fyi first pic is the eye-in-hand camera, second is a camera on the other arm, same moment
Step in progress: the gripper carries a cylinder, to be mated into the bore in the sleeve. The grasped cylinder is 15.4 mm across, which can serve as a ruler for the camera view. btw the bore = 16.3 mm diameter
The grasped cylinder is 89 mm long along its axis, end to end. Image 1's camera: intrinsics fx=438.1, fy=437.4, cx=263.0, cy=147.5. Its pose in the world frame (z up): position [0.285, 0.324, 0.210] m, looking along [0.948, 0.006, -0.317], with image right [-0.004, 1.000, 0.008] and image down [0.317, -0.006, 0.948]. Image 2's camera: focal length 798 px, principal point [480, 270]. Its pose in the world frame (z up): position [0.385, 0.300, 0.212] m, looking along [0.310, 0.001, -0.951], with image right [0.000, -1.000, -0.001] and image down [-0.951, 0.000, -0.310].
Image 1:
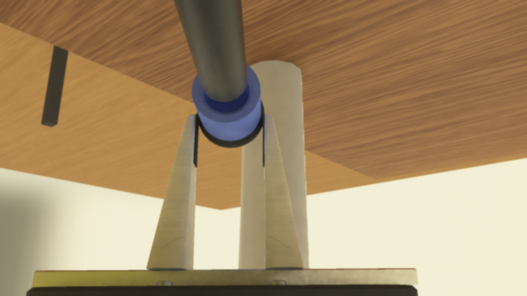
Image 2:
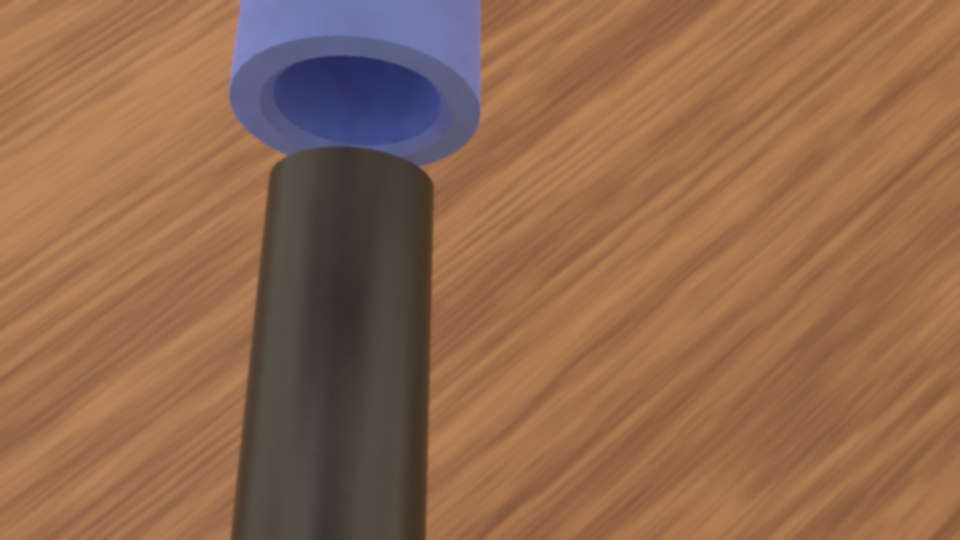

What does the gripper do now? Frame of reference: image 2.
It's lined up and straight, so slide it straight in.

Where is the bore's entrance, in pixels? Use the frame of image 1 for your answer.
[226, 90]

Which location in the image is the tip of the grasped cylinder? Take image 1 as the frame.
[224, 80]

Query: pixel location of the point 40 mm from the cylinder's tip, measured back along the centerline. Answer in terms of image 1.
[210, 12]

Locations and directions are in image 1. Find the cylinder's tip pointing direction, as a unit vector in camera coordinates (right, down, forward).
[0.00, 0.27, 0.96]

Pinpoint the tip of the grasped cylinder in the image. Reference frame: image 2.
[352, 187]

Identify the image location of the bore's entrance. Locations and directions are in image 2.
[357, 113]

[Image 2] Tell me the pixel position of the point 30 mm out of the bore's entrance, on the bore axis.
[337, 420]

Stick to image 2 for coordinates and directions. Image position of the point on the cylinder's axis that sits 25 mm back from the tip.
[335, 457]

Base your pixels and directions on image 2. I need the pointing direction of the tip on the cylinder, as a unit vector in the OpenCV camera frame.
[0.00, -0.93, 0.36]

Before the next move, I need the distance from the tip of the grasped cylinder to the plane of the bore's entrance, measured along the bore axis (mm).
8 mm

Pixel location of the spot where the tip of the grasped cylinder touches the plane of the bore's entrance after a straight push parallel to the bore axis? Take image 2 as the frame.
[357, 113]

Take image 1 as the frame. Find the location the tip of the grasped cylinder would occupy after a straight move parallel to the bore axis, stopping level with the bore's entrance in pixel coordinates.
[226, 90]

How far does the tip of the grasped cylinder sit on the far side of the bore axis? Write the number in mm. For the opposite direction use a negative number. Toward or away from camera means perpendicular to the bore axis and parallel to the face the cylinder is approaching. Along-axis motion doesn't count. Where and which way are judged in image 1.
0
